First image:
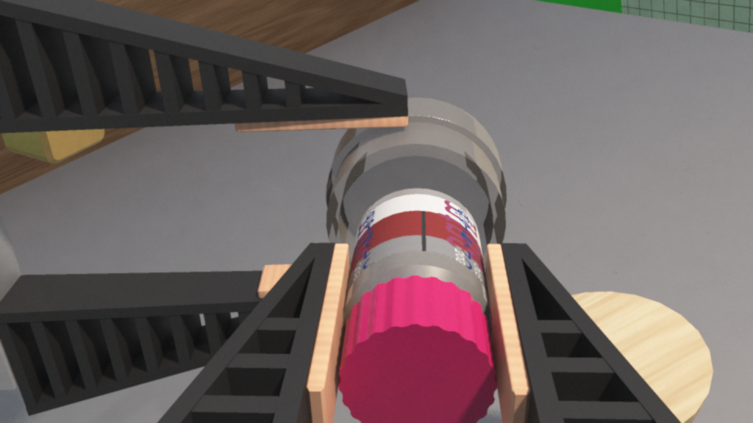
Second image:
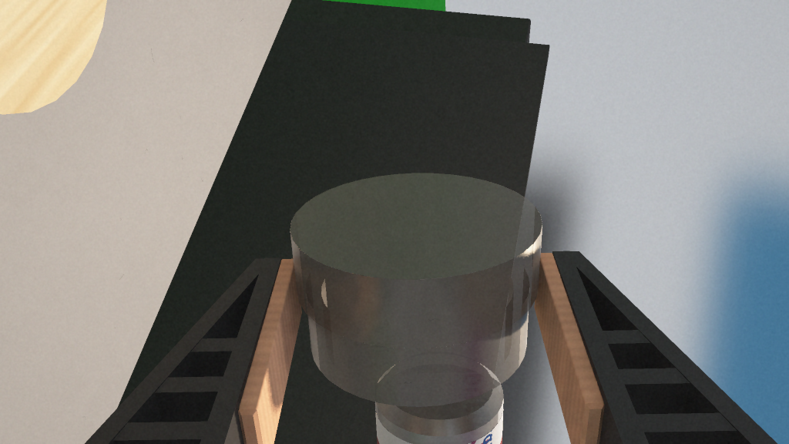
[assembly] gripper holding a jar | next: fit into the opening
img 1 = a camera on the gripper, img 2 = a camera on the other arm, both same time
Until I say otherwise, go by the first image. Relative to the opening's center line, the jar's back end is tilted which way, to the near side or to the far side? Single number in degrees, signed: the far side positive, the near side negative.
0

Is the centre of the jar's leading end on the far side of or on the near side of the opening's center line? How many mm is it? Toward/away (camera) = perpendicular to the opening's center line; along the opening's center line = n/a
near side, 3.7 mm

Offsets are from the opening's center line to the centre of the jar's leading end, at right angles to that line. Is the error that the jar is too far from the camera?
No
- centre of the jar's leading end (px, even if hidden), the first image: [417, 237]
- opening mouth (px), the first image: [415, 226]
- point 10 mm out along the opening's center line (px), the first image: [415, 250]
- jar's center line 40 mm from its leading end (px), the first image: [417, 375]
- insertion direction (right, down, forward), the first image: [0.06, -0.48, 0.87]
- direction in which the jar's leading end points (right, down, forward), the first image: [0.05, -0.48, 0.87]
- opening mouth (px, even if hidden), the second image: [418, 336]
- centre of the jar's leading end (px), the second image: [438, 383]
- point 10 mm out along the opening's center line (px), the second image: [419, 381]
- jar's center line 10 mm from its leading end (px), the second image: [439, 424]
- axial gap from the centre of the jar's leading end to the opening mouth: 10.9 mm
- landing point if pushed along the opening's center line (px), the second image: [438, 335]
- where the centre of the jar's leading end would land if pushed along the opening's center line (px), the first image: [417, 211]
